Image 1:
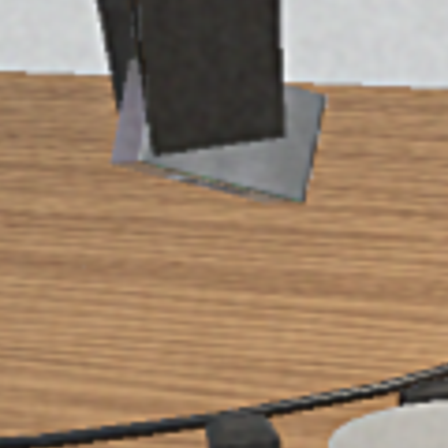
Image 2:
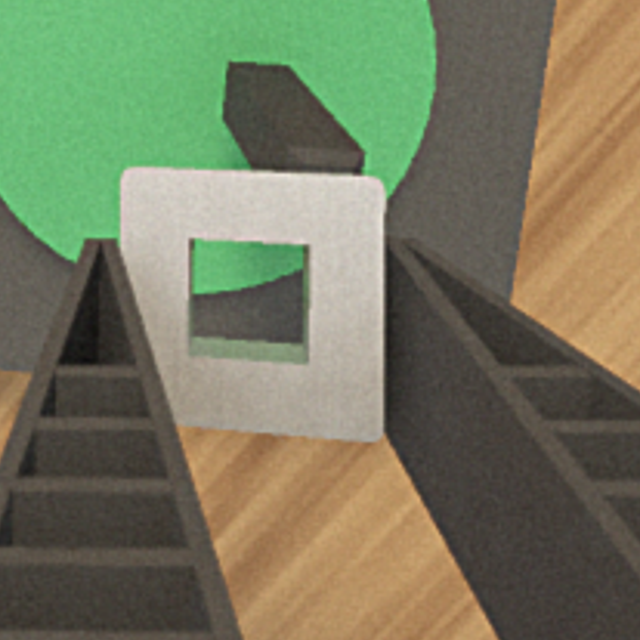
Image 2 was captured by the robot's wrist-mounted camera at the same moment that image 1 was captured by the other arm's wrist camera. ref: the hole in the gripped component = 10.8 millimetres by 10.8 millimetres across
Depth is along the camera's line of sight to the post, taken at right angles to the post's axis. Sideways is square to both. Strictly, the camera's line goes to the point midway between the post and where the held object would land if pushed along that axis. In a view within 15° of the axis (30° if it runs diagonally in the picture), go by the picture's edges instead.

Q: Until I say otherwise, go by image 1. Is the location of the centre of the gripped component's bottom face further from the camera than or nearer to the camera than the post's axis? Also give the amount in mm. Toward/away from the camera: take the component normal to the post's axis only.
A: Further, 14 mm
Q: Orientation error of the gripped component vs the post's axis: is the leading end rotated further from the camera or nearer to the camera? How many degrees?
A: Nearer, 14°
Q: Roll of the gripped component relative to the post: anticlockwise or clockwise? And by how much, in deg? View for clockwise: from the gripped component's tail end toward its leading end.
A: Anticlockwise, 3°
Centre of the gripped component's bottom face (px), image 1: (205, 184)
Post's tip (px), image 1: (242, 422)
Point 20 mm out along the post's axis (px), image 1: (234, 277)
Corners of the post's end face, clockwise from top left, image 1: (217, 417), (260, 414), (267, 426), (224, 430)
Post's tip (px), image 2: (326, 189)
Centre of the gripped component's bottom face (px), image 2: (247, 287)
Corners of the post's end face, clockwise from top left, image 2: (303, 164), (354, 167), (348, 214), (298, 211)
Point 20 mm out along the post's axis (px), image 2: (370, 250)
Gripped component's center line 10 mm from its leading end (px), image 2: (248, 296)
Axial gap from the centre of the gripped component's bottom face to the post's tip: 30 mm
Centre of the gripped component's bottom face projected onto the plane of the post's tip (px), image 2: (203, 190)
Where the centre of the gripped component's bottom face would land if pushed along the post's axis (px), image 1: (218, 393)
